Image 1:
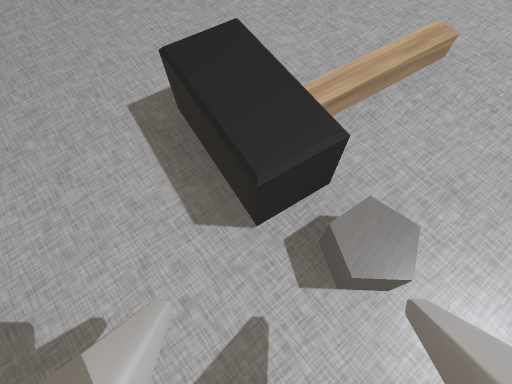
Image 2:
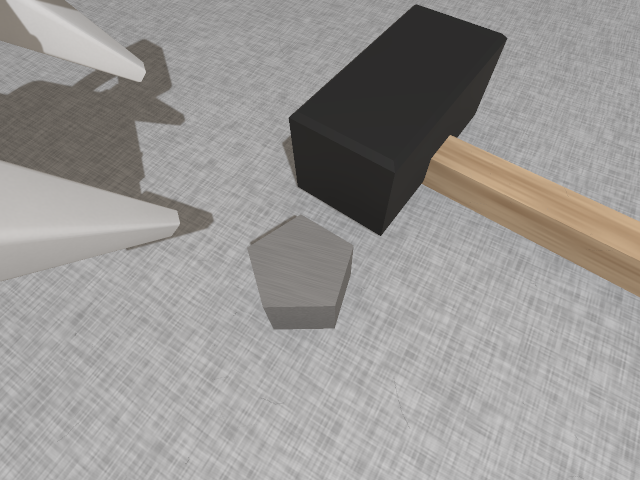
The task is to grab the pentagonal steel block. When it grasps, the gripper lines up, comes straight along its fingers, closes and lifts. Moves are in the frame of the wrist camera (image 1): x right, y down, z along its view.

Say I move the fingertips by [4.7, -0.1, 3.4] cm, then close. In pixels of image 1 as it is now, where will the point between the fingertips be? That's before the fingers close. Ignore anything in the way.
[385, 275]

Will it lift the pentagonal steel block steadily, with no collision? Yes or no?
No

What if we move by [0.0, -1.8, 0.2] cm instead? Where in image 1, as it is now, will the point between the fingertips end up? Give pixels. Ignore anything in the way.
[287, 252]

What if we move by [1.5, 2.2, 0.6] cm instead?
[327, 363]
